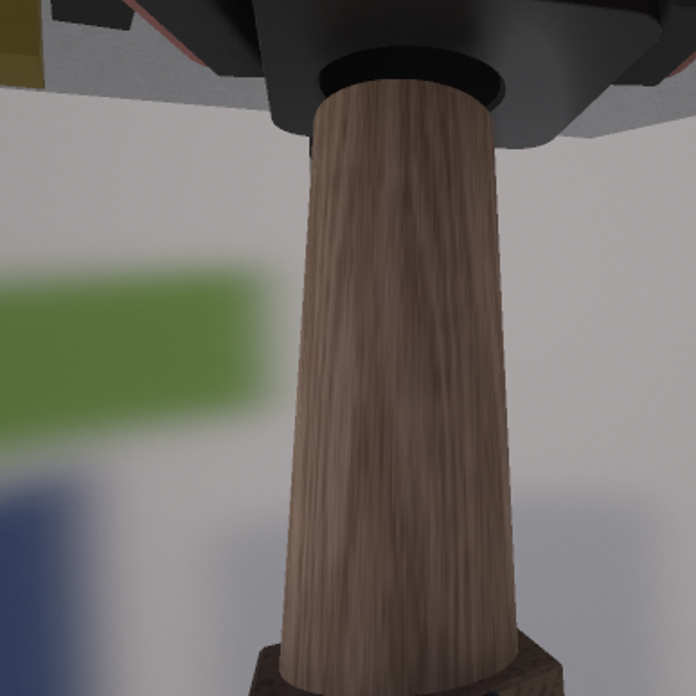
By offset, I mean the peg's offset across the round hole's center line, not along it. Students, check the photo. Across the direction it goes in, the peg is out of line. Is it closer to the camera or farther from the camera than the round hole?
Closer
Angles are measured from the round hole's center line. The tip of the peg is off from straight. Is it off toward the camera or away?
away
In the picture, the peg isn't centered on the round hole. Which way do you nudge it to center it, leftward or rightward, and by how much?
Rightward, 1.0 mm
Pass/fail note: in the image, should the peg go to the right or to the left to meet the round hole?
To the right
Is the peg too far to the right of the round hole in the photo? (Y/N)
N
